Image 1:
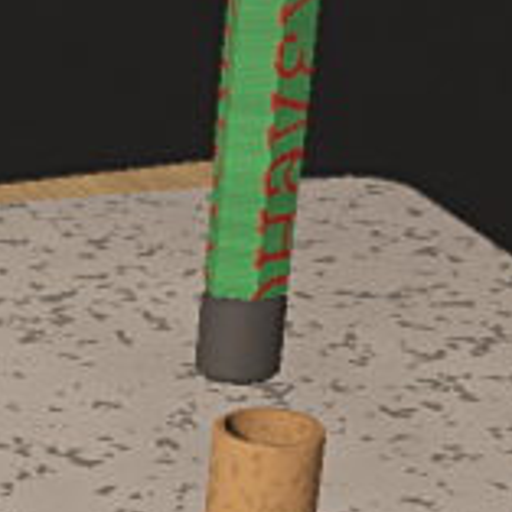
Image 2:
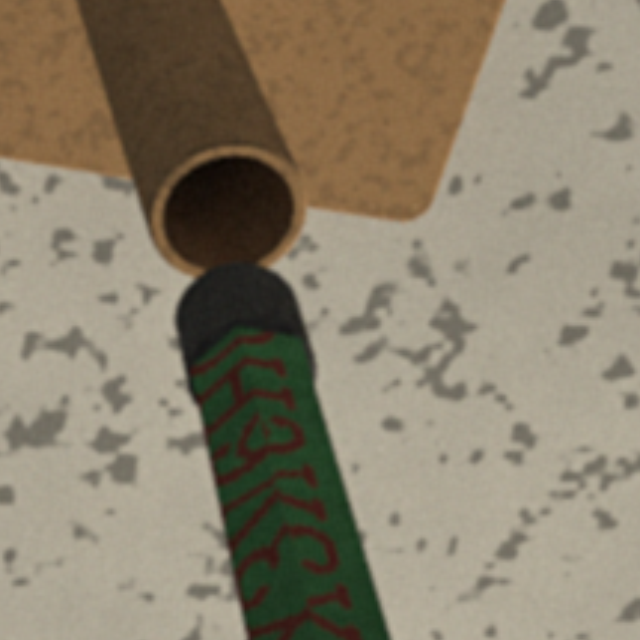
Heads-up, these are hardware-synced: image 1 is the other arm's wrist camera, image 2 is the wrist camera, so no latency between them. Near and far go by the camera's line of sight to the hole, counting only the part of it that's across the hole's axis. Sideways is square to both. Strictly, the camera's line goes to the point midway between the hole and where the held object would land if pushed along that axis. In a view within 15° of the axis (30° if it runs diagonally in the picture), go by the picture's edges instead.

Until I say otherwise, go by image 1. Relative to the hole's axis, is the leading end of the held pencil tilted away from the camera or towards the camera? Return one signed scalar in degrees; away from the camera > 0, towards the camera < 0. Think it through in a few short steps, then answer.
If it were straight, the held pencil would be seen about 69° from end-on
It's seen about 73° from end-on
Its back end leans 73 - 69 = 4° away from the camera, so its leading end points towards the camera
Final answer: -4

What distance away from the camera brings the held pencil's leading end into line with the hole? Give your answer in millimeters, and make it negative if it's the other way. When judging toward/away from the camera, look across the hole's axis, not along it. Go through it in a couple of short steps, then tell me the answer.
Image 1: leading end at x=236, y=374, hole at x=269, y=426
Image 2: leading end at x=235, y=311, hole at x=228, y=214
Let g be the gap along the axis, d the offset away from image 1's camera, and s the offset to the right in image 1
s ≈ -4.9 mm
In image 1 it looks 6.4 mm out along the axis: 0.92 g + 0.38 d = 6.4
In image 2 it looks 8.1 mm out along the axis: 0.52 g - 0.66 d - 0.55 s = 8.1
Solving: g = 7.8 mm, d = -2.0 mm
Final answer: 2.0

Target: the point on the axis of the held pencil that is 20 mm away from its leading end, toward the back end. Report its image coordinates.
x=251, y=222

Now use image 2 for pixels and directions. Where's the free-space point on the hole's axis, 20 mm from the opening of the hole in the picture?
x=274, y=334

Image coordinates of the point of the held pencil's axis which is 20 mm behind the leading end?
x=268, y=438

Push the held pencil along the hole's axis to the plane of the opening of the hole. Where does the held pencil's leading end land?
x=219, y=265

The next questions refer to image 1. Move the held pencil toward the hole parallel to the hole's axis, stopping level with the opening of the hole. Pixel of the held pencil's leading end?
x=231, y=430
